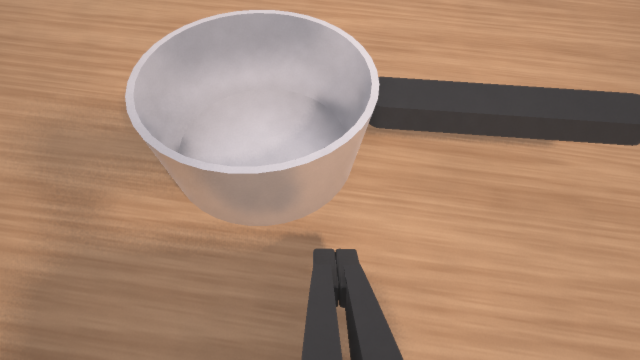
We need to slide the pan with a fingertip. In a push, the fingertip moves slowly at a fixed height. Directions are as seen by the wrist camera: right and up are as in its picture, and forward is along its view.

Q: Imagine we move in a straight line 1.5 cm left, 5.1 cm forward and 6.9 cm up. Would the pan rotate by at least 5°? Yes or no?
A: Yes

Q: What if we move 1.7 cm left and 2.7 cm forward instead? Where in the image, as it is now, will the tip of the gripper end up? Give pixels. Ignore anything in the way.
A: (296, 246)
